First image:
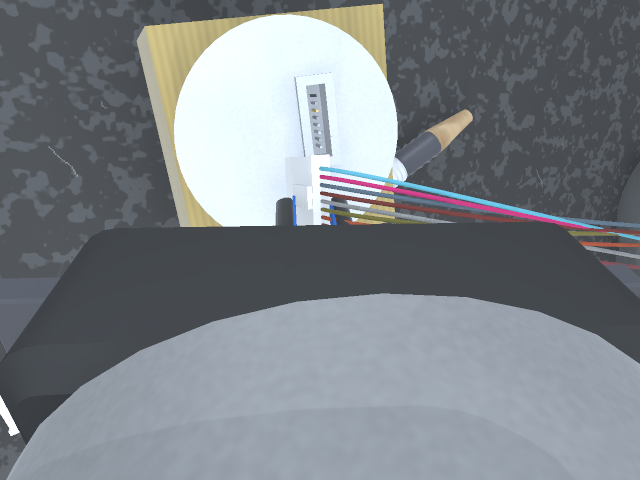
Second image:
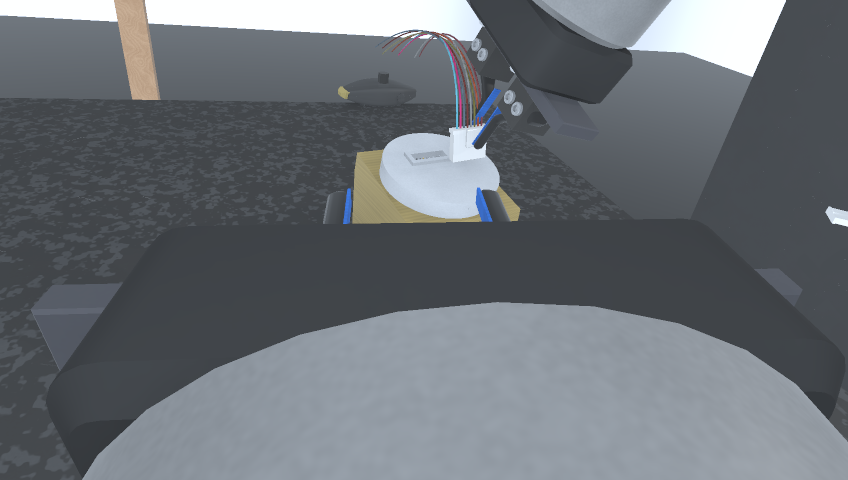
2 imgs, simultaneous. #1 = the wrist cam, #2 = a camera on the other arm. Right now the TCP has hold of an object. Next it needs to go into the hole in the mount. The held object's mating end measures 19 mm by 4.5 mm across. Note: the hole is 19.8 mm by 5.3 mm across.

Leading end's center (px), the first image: (293, 191)
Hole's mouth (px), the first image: (319, 122)
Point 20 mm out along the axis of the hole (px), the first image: (339, 128)
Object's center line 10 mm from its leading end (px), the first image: (308, 194)
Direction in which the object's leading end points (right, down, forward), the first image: [-0.45, -0.18, 0.87]
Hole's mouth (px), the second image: (429, 155)
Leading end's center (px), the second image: (467, 158)
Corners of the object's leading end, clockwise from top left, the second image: (449, 159), (481, 154), (485, 157), (452, 163)
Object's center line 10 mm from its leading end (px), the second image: (468, 140)
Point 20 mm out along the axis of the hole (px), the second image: (437, 121)
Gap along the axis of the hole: 2 mm
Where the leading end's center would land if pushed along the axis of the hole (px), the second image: (466, 162)
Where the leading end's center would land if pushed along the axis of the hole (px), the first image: (292, 189)

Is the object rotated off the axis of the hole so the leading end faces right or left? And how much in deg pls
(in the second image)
13° right

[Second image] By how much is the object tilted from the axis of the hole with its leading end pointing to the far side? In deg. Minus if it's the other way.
-8

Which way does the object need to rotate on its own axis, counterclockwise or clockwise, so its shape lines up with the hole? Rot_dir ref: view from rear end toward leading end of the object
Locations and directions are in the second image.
Counterclockwise

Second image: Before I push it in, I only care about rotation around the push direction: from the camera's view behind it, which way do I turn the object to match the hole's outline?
Counterclockwise

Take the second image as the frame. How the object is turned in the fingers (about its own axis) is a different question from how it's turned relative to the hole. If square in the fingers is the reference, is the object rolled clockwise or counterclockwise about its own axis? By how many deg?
2° counterclockwise

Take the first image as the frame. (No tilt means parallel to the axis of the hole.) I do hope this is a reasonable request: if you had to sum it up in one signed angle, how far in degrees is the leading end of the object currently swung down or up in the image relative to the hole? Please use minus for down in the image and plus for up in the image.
-7°

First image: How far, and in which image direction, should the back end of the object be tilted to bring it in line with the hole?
13° to the left

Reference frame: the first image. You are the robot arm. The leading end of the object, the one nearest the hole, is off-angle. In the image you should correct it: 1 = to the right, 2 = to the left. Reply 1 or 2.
1
